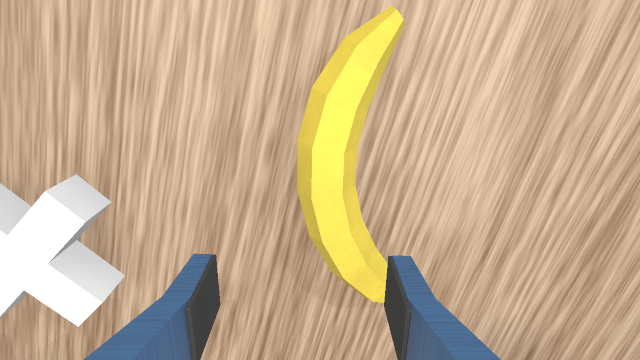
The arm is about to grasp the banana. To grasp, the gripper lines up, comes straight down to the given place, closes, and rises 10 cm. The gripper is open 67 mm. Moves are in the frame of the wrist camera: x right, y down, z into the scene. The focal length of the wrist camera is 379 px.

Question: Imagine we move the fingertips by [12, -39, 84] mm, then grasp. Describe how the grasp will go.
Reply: It's held firmly, and lifts cleanly.
